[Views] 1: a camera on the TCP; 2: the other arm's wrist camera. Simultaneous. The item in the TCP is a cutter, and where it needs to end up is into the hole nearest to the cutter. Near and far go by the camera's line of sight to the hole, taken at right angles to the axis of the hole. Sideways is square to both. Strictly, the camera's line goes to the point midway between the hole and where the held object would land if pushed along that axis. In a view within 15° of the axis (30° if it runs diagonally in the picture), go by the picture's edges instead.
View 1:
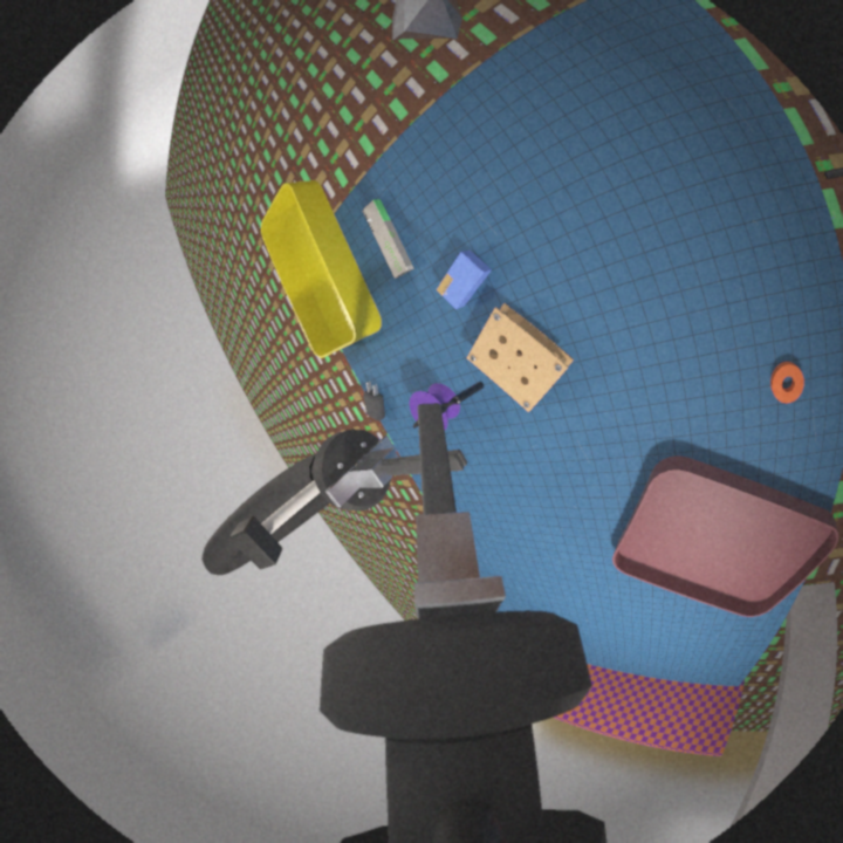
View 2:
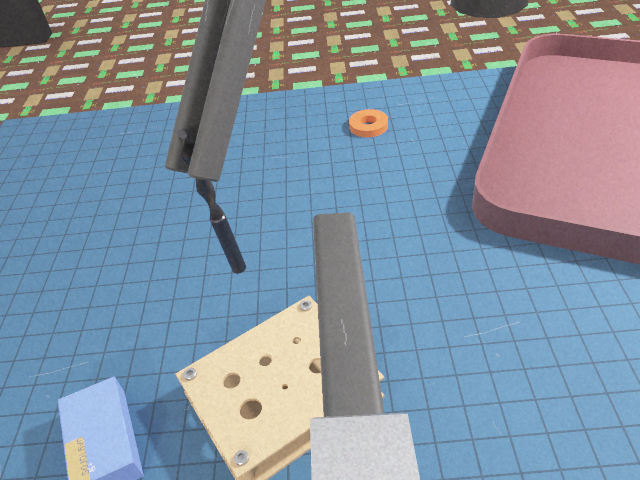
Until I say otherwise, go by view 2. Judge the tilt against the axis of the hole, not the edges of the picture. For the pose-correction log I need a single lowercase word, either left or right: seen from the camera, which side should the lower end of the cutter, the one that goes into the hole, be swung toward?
left

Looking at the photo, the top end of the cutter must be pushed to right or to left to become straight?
right
